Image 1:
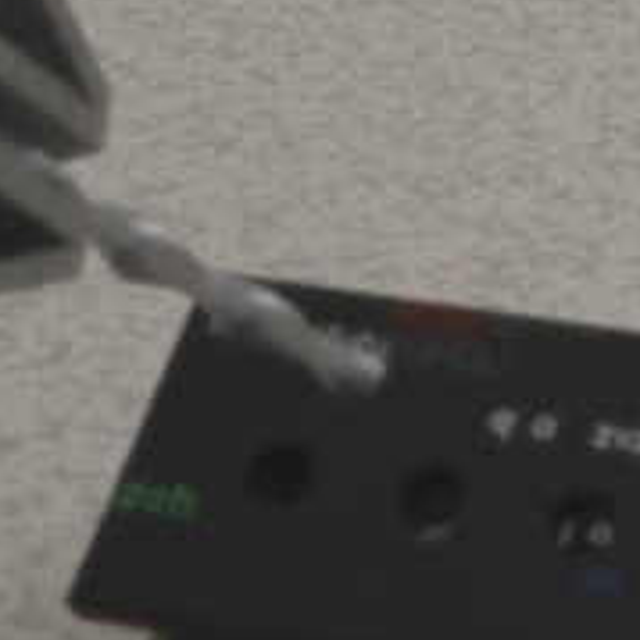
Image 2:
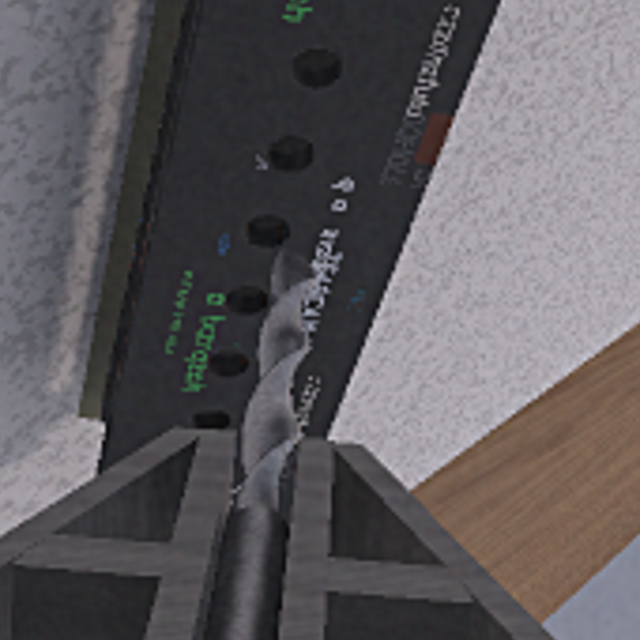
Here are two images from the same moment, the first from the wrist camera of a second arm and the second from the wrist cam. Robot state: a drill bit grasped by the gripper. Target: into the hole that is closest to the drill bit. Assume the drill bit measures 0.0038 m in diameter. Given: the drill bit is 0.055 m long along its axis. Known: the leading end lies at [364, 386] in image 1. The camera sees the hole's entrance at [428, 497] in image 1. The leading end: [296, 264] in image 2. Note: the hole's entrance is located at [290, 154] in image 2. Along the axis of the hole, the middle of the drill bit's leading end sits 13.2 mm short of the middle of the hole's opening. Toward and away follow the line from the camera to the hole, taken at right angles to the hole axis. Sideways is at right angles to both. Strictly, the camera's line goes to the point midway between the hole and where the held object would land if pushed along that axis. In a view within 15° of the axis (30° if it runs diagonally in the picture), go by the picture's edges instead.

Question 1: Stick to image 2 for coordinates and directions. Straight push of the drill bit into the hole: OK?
No. Swing the drill bit's back end 6° right and 20° away from the camera, pivoting on its leading end. Then slide it straight in.
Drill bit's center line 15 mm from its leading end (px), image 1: [195, 284]
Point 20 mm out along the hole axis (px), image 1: [322, 323]
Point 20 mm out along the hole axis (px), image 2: [300, 329]
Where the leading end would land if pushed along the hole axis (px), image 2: [290, 156]
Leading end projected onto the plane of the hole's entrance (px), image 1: [431, 497]
